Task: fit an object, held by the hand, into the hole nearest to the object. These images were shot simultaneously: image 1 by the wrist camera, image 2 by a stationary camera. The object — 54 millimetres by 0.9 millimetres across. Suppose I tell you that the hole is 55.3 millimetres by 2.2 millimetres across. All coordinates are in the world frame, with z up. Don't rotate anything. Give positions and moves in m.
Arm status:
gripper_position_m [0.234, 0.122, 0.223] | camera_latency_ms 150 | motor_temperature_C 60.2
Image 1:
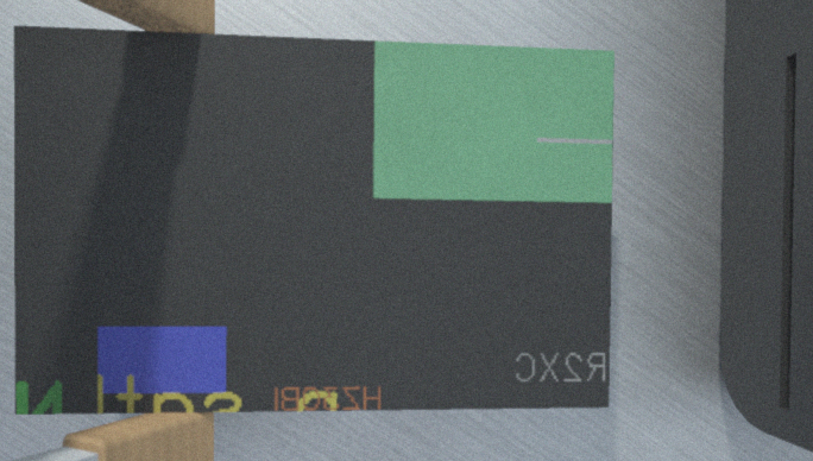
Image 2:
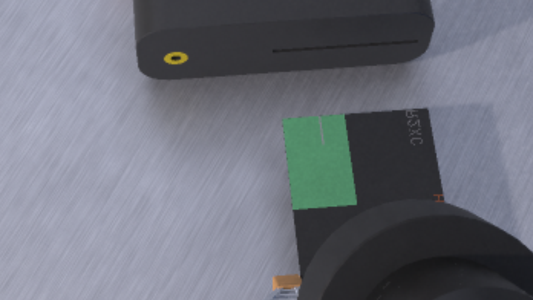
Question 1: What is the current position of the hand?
[0.234, 0.122, 0.223]

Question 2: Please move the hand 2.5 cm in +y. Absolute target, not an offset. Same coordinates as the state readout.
[0.234, 0.147, 0.223]

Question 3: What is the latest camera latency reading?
150 ms
